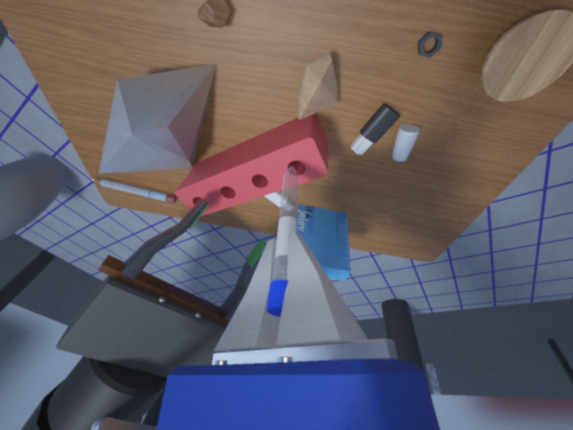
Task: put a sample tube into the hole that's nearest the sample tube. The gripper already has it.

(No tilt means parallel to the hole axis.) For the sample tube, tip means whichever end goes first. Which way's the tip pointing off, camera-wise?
Toward the camera.
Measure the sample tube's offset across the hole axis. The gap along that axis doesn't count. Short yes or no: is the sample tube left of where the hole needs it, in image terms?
Yes
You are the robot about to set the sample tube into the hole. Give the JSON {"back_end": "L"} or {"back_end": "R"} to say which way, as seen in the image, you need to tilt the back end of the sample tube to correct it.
{"back_end": "L"}
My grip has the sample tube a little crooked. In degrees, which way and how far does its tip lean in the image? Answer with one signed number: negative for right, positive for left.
5°
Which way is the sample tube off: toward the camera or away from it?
Toward the camera, 4 mm.
